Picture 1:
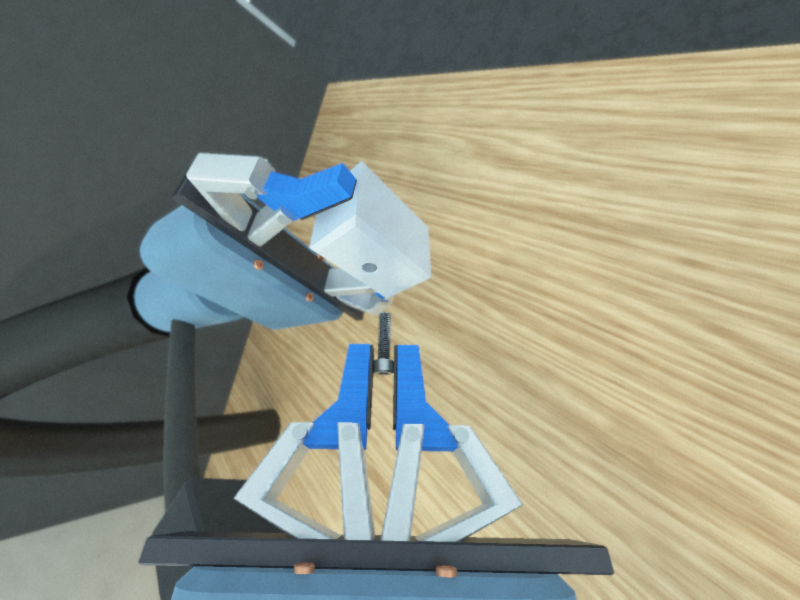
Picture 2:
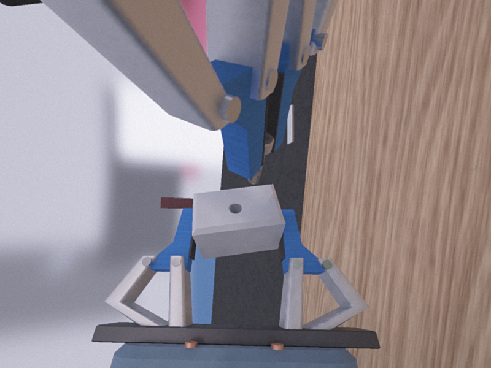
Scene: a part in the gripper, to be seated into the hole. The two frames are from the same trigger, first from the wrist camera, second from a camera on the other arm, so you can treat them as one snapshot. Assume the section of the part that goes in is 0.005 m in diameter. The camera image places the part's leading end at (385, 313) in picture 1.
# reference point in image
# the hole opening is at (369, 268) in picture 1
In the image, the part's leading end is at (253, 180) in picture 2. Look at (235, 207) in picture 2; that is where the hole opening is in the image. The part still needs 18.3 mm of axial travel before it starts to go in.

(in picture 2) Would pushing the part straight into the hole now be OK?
No. Swing the part's rear end 7 degrees left and 4 degrees away from the camera, pivoting on its tip. Shift the part 0.009 m left and 0.002 m toward the camera. Then slide it straight in.
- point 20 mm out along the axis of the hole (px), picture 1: (366, 309)
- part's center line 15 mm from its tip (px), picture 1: (384, 349)
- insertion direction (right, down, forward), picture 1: [0.02, -0.85, 0.52]
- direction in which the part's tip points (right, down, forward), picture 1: [0.02, -0.92, 0.40]
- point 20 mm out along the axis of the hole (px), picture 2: (233, 182)
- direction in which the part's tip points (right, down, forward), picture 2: [-0.09, 0.58, 0.81]
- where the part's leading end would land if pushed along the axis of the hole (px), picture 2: (252, 203)
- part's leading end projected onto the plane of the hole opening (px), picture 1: (386, 277)

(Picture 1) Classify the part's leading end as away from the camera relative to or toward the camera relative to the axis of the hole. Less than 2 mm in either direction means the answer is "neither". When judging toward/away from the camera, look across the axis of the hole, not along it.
away

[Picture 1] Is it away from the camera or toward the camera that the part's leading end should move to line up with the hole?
toward

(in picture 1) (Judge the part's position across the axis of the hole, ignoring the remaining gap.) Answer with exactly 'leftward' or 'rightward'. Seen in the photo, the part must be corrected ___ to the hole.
leftward

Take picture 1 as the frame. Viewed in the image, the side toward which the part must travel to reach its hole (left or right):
Left
